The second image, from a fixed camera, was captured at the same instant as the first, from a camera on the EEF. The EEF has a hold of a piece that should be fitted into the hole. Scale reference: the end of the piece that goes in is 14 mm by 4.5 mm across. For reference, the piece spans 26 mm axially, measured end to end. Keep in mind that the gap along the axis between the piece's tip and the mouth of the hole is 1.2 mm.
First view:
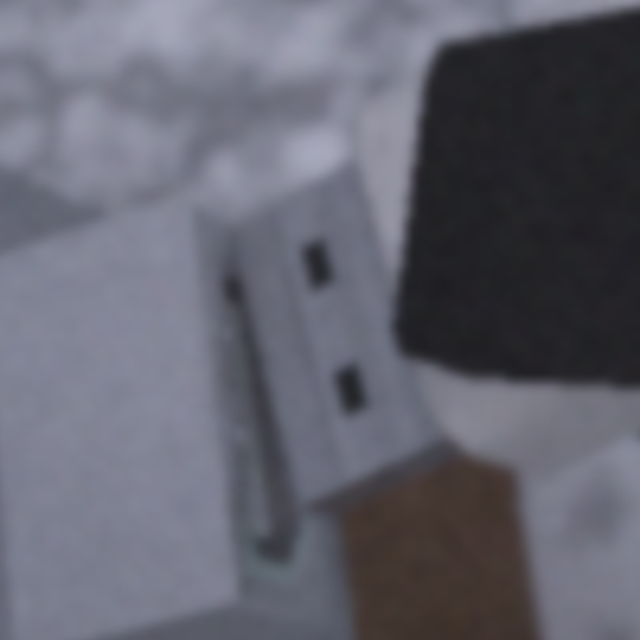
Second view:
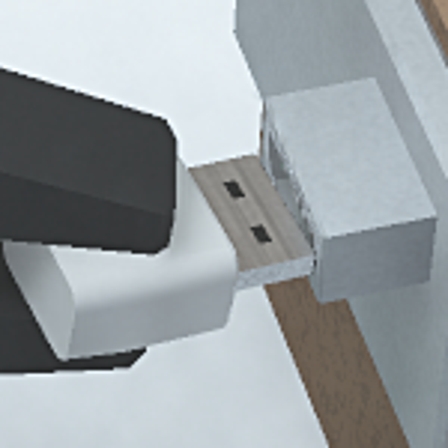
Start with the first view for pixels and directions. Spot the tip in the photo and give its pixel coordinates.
(287, 374)
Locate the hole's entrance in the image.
(262, 414)
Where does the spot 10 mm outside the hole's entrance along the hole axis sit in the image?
(459, 356)
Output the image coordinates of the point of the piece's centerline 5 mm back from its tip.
(375, 329)
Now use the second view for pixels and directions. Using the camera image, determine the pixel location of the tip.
(283, 219)
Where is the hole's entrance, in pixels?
(290, 200)
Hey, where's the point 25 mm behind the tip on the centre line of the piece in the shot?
(47, 272)
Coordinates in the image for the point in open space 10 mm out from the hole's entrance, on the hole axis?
(192, 219)
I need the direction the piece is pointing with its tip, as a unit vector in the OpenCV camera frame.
[0.89, -0.16, 0.42]
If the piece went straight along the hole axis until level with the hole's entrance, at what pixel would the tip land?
(295, 216)
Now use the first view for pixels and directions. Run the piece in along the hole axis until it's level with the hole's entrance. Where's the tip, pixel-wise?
(264, 381)
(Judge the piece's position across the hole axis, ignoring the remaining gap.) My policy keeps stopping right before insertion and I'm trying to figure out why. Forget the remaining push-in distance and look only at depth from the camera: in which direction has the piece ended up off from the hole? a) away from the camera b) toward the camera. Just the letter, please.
a
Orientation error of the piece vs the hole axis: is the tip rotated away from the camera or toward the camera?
Away
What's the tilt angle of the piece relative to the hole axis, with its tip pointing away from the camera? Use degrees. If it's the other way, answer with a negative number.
3
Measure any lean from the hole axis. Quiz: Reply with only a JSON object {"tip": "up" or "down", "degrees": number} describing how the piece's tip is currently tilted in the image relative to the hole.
{"tip": "down", "degrees": 9}
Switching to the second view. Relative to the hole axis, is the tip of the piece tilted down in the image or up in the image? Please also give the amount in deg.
Up, 2°
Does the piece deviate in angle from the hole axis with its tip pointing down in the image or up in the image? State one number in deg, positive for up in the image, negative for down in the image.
2
